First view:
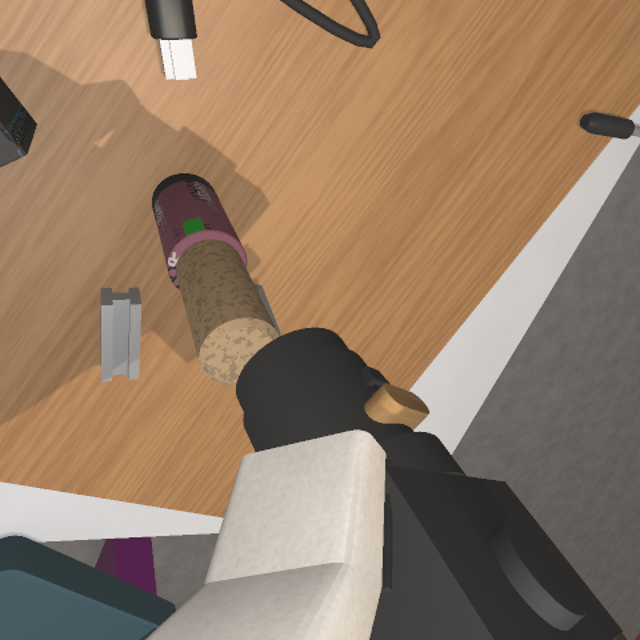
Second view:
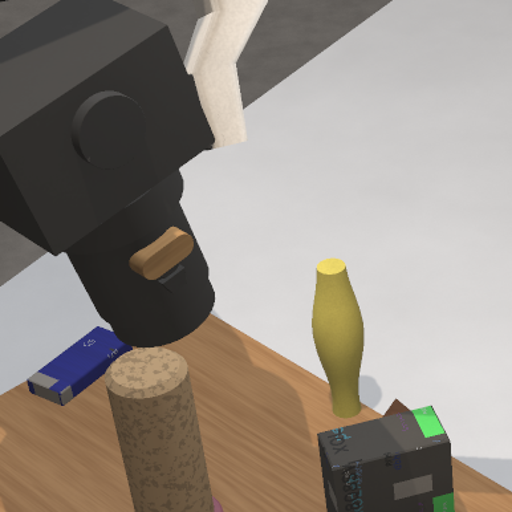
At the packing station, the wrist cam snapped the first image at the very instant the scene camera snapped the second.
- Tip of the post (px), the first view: (242, 356)
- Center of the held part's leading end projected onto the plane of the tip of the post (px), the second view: (178, 384)
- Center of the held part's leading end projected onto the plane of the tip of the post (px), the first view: (267, 318)
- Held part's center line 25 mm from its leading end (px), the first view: (338, 450)
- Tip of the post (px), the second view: (145, 367)
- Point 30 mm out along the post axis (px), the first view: (268, 426)
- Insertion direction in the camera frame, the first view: [-0.44, -0.46, 0.77]
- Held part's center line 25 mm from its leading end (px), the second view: (129, 240)
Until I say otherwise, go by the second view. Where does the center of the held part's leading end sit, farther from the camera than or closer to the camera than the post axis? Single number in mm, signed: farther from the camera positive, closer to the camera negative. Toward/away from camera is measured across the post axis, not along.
-11.1
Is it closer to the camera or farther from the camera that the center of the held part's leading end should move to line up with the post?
Farther
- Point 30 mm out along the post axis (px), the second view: (126, 280)
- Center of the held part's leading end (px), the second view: (164, 311)
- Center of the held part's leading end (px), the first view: (292, 371)
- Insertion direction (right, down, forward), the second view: [0.01, 0.78, 0.63]
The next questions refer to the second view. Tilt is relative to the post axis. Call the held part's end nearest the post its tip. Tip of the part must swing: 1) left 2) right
1
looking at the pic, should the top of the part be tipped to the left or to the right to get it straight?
right
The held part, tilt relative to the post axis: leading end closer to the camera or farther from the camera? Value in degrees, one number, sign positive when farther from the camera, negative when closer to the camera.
3
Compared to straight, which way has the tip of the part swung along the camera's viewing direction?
Away from the camera
